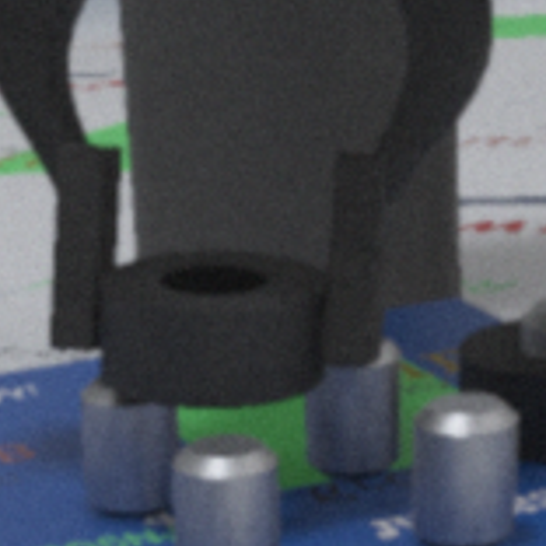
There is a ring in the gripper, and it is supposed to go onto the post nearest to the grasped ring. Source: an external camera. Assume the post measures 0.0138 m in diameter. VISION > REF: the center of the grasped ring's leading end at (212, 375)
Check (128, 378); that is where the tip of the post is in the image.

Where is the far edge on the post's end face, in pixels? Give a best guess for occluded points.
(129, 368)
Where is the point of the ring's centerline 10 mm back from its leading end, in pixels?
(213, 304)
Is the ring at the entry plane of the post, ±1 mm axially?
yes
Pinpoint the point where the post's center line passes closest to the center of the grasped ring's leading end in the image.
(128, 372)
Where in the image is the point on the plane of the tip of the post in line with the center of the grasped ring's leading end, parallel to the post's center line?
(212, 381)
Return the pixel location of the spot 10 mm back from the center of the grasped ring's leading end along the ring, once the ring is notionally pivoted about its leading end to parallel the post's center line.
(210, 304)
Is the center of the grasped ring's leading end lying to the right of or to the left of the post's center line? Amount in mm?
11.6 mm right
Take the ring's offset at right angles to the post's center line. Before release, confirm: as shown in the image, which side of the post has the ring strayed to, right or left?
Right
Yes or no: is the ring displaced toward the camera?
Yes
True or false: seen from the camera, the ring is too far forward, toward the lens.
True
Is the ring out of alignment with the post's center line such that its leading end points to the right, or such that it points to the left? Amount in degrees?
3° left
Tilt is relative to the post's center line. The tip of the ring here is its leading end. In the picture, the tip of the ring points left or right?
left
